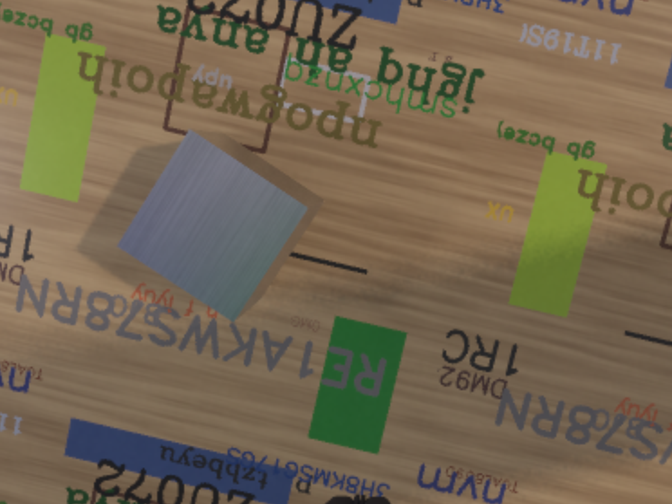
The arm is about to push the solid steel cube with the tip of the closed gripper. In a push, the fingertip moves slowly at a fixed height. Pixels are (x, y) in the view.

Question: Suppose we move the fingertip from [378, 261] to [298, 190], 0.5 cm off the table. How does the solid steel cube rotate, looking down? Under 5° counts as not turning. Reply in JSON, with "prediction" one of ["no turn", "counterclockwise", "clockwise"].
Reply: {"prediction": "counterclockwise"}
